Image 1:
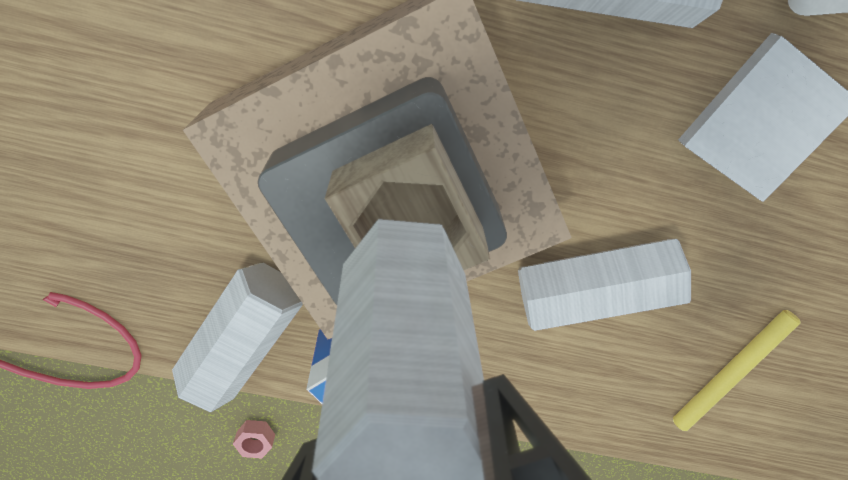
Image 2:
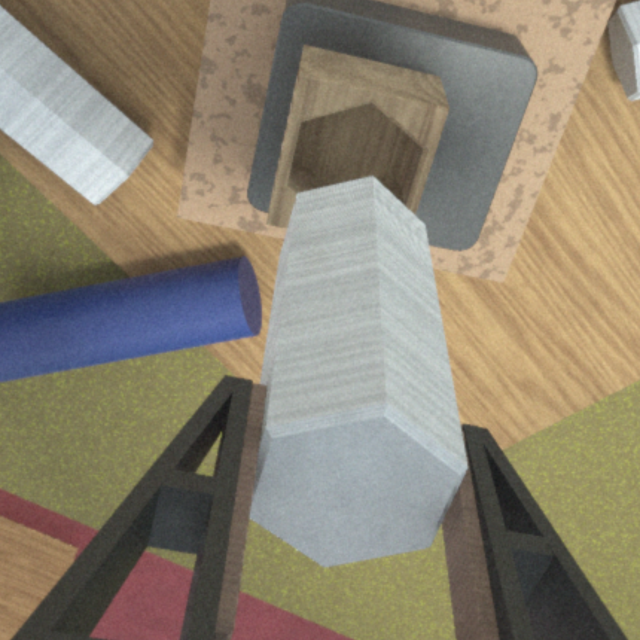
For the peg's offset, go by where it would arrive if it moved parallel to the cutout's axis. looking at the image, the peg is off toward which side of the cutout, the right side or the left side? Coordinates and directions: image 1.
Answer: the left side
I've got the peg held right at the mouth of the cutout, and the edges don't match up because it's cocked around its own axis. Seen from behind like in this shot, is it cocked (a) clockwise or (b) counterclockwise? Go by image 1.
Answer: a
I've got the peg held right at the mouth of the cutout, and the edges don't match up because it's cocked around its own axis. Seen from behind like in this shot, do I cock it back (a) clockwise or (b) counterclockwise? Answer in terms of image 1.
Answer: b
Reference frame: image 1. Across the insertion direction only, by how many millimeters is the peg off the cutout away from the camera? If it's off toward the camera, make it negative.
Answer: -3 mm
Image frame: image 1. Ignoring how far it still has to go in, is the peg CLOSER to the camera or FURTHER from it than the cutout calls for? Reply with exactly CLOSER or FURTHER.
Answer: CLOSER
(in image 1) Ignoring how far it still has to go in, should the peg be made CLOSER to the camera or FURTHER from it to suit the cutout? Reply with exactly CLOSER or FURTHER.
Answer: FURTHER
